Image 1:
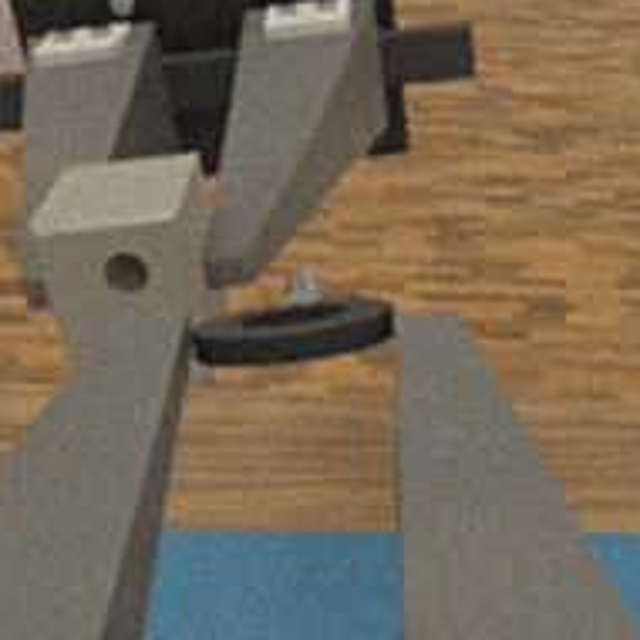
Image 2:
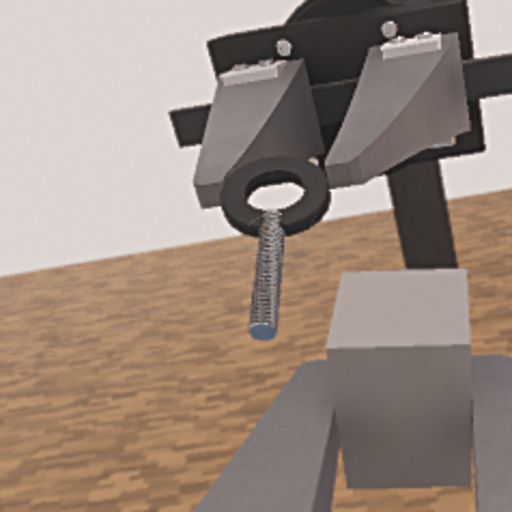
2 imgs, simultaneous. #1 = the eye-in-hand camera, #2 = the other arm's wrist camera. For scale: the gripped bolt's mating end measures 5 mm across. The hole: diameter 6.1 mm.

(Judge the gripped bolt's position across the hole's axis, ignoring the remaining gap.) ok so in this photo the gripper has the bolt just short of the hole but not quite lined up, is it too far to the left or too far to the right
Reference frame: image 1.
too far to the right
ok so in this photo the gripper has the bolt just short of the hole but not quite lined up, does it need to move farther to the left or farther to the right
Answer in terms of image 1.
farther to the left
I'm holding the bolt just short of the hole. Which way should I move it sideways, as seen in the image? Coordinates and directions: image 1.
Left.
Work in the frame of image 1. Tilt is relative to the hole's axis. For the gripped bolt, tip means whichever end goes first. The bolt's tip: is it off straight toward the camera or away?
Away, by 17°.
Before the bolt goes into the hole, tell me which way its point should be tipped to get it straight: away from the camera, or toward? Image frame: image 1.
Toward
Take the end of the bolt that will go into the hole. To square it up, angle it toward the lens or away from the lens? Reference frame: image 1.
Toward the lens
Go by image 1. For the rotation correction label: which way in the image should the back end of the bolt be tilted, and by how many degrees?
Right, 4°
